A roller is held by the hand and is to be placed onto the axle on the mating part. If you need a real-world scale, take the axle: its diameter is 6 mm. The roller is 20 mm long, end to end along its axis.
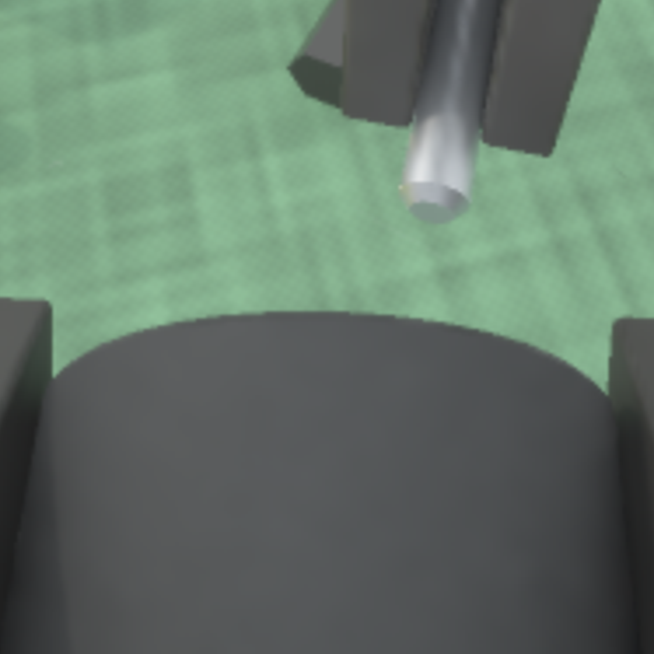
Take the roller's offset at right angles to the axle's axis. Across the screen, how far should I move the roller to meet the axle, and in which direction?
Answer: 4.9 mm to the right

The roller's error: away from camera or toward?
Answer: Away from the camera.

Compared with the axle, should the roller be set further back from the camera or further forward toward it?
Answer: Further forward

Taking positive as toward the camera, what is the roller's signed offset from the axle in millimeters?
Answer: -4.2 mm

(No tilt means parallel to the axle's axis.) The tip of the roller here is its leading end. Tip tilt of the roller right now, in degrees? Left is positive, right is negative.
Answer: +10°

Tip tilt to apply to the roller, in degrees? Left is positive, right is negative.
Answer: -10°

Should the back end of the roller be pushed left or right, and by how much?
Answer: Left, 10°
